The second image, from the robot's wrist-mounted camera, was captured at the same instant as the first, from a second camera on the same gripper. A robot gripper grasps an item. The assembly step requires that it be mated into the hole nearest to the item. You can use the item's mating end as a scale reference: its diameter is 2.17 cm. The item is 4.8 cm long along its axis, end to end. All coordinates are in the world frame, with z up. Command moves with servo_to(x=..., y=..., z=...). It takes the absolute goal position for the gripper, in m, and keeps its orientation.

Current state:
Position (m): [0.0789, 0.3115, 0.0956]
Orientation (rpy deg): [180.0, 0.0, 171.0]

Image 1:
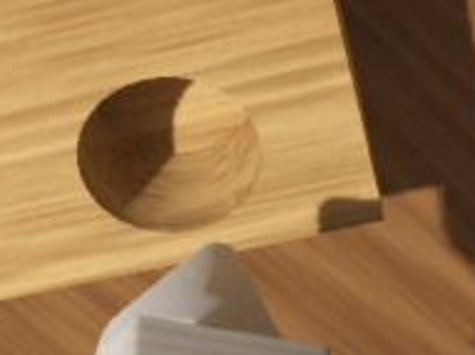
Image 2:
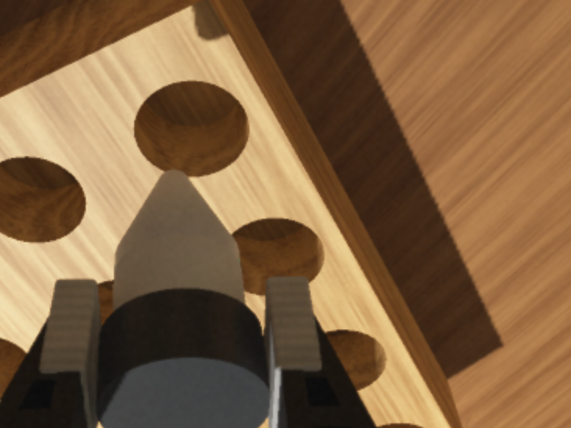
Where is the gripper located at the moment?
[0.0789, 0.3115, 0.0956]
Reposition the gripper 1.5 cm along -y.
servo_to(x=0.0789, y=0.2965, z=0.0956)
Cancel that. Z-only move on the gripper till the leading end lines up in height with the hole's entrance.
servo_to(x=0.0789, y=0.3115, z=0.0697)
